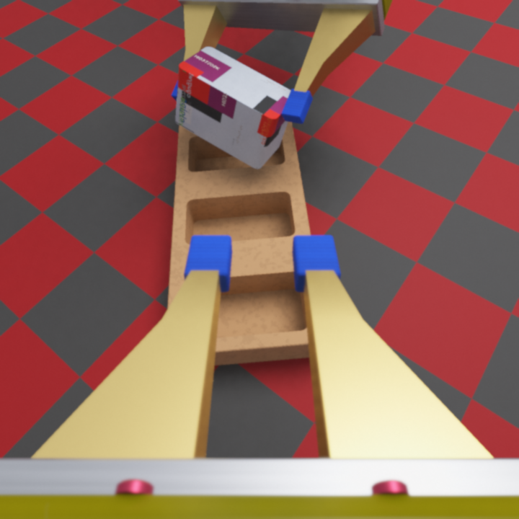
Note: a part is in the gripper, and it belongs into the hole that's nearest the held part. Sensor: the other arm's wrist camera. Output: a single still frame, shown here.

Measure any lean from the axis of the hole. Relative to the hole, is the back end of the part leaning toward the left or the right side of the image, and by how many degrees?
Toward the right side, 17 degrees
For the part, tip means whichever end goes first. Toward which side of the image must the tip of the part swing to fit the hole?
Right
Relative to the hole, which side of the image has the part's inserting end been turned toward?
Left
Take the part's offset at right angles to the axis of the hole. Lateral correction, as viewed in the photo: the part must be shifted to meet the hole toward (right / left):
Right
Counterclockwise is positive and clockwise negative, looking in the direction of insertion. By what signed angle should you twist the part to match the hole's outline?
+33°
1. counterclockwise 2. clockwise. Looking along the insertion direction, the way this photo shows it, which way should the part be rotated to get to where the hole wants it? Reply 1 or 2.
1
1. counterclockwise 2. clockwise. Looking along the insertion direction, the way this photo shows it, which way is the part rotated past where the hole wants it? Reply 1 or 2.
2
